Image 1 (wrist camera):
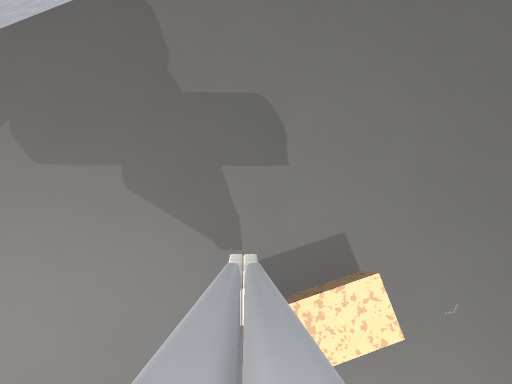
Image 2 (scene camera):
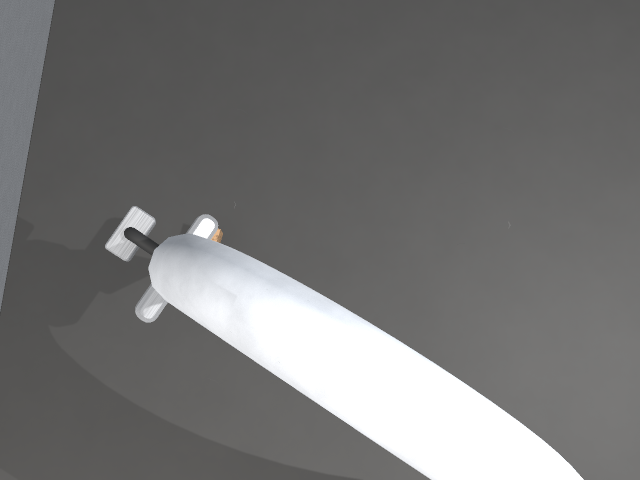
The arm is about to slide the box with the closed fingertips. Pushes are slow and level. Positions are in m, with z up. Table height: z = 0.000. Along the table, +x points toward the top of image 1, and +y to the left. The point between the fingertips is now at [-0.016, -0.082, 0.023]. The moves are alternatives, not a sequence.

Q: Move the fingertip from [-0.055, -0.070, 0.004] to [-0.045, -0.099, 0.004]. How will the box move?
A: It slides along with almost no turn.

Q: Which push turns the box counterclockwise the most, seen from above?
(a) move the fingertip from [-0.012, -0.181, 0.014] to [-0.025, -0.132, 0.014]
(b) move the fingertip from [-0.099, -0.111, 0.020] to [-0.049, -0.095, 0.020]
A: (a)

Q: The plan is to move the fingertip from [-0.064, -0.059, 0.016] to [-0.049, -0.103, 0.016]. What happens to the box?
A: It slides along with almost no turn.
